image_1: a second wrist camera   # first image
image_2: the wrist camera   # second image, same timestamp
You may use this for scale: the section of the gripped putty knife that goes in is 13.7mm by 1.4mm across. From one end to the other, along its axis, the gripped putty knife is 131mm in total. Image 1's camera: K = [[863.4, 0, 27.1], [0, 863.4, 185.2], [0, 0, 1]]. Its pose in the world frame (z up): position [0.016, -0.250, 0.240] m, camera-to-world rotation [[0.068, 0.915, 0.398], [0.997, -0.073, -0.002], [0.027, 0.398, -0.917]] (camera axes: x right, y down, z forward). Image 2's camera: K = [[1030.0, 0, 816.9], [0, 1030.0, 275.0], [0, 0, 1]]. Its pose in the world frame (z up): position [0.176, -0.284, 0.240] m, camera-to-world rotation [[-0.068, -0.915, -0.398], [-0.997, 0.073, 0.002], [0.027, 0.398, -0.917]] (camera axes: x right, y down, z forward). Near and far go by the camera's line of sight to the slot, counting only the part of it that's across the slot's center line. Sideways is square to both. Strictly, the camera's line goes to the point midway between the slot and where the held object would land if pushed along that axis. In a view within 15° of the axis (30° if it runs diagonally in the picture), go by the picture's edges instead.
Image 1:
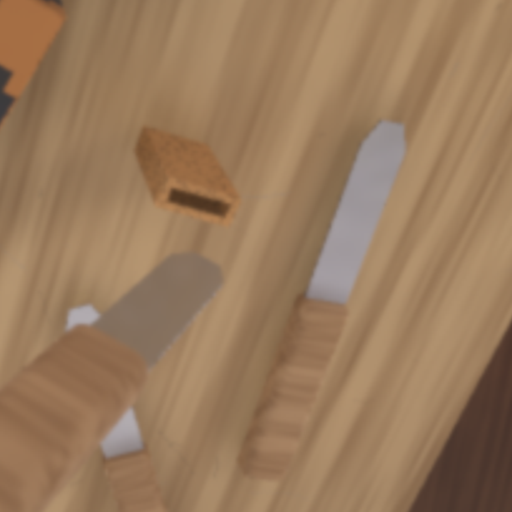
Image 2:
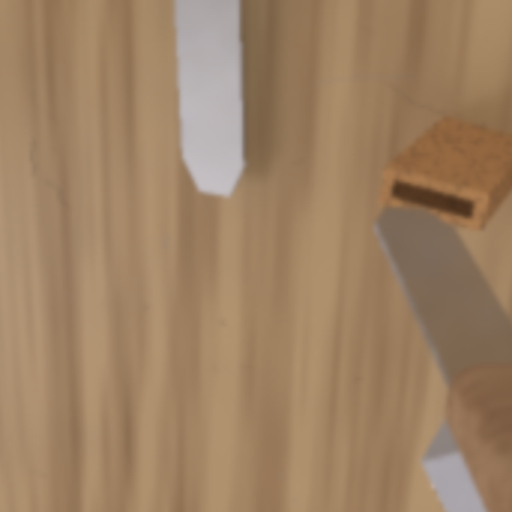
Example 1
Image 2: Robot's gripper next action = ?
Tilt the gripped putty knife's rear end 29 deg left and 8 deg up in the image, pivoting on its tip. Shift the gripped putty knife 2.1 mm left and 5.4 mm down in the image. Then slide it straight in.

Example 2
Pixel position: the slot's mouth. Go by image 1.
x=198, y=202

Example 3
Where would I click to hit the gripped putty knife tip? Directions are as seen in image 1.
x=206, y=259

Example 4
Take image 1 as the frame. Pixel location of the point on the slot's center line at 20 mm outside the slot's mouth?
x=216, y=238

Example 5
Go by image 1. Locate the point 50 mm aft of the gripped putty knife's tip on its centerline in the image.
x=129, y=337

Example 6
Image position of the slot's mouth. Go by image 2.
x=433, y=199

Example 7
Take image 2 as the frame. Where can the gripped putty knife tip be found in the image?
x=404, y=209

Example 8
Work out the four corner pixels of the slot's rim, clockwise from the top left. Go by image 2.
x=394, y=179, x=475, y=201, x=471, y=219, x=390, y=197

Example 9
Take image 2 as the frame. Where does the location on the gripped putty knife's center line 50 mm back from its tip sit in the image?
x=480, y=350

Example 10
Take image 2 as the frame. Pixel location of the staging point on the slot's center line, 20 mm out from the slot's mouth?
x=399, y=235

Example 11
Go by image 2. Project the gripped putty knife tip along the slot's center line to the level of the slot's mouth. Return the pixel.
x=439, y=174

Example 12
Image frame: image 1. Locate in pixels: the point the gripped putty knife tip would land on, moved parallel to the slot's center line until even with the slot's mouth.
x=188, y=221

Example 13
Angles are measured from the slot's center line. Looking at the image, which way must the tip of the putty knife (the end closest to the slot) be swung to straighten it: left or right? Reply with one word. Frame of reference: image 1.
left
